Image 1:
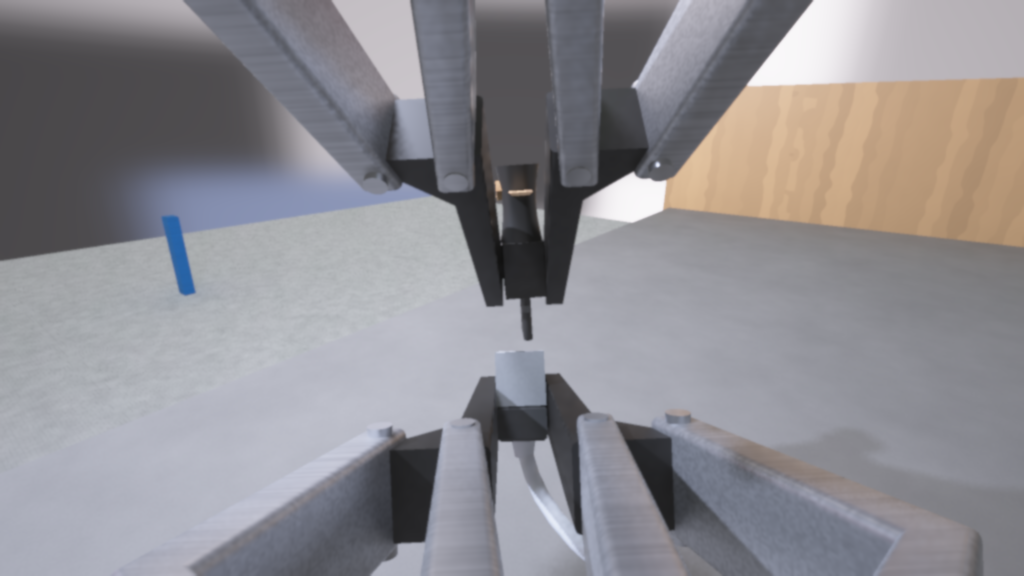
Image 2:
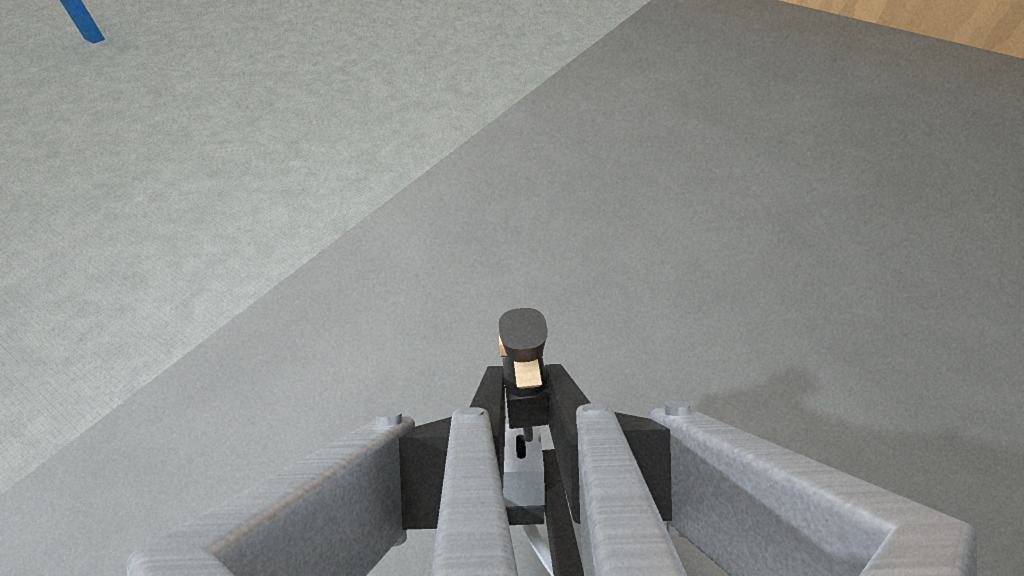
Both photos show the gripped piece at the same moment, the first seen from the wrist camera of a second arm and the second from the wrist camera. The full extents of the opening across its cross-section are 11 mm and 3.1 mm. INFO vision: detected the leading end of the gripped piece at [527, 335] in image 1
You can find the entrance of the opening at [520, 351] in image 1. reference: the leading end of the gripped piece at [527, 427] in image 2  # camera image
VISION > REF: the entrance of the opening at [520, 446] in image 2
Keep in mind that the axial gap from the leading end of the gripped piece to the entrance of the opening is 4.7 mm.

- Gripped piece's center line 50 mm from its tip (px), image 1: [516, 166]
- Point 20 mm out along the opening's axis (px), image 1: [517, 284]
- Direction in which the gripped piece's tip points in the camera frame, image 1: [0.07, 0.97, 0.23]
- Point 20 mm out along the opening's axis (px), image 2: [519, 395]
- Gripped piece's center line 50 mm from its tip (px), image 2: [522, 328]
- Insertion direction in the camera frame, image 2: [0.03, 0.91, 0.41]
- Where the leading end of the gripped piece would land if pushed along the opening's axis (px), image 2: [527, 438]
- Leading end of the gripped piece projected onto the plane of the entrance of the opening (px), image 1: [527, 350]

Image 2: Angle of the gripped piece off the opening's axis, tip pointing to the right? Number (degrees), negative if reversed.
1

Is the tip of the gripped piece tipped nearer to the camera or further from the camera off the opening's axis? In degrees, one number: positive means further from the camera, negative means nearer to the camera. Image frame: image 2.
21

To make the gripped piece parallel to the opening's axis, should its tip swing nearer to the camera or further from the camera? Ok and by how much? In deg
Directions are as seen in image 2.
Nearer, 21°

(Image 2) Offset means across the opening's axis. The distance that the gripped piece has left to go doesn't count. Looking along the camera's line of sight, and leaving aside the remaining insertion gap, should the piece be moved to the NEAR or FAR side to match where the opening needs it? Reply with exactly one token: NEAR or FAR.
NEAR

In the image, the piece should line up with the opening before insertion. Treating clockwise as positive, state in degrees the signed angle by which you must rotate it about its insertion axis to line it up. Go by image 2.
+4°

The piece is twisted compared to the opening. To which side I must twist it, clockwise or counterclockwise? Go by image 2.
Clockwise

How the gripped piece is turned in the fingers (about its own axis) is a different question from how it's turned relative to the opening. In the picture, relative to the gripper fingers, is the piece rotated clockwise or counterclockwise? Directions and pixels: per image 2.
It's rotated counterclockwise.

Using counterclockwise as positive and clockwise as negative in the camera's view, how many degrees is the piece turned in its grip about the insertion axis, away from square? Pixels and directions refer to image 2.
+4°
